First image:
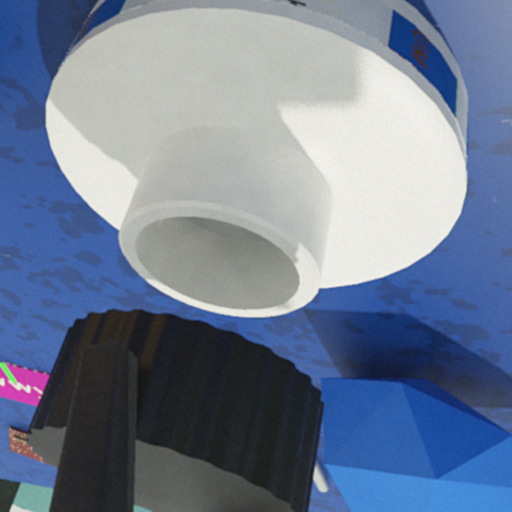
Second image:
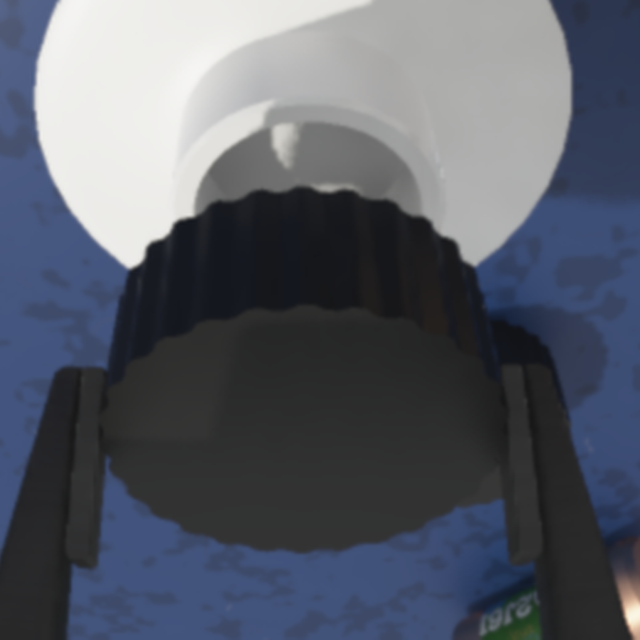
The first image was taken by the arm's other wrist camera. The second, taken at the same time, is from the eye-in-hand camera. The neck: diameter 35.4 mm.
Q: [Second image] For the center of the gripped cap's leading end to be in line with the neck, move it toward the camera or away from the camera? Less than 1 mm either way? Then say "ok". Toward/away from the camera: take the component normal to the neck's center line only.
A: ok
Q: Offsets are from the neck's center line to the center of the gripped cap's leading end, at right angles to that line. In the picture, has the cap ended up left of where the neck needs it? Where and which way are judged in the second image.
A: Yes
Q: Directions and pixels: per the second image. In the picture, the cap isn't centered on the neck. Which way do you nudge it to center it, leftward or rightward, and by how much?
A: Rightward, 1.1 mm
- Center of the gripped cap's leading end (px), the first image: (190, 375)
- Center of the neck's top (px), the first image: (215, 267)
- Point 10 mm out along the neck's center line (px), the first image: (200, 318)
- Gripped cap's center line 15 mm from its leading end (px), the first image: (164, 473)
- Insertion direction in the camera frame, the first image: [0.28, -0.78, 0.56]
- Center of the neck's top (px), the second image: (307, 216)
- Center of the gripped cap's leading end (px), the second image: (301, 329)
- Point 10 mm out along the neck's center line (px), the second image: (309, 269)
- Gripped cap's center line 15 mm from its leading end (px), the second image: (304, 434)
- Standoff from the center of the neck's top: 19.5 mm
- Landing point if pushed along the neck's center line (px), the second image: (299, 219)
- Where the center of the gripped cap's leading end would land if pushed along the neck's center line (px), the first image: (219, 270)
